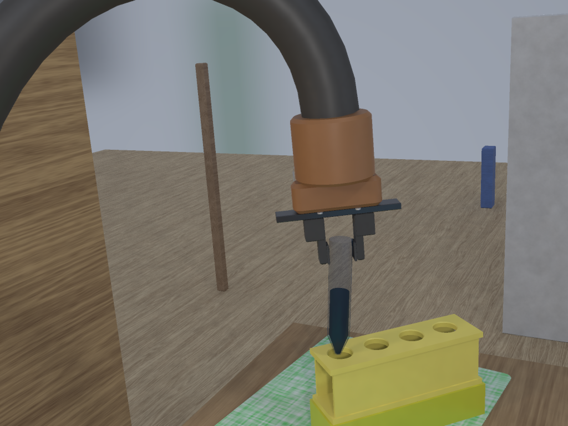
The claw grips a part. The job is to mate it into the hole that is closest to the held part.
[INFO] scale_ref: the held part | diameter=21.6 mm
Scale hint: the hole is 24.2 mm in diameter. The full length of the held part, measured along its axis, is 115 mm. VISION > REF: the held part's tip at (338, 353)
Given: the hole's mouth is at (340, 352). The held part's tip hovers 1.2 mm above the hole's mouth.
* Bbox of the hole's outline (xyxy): [327, 346, 352, 358]
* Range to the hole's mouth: 64.8 cm
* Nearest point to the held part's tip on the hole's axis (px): (340, 351)
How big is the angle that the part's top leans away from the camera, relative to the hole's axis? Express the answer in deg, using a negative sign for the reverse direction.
1
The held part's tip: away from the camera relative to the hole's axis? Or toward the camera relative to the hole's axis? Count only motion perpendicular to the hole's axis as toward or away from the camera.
Toward
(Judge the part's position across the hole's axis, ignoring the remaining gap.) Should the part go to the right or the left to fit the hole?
It should go to the right.
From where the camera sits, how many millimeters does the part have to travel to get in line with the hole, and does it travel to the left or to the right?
2.1 mm, to the right
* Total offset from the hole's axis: 4.9 mm
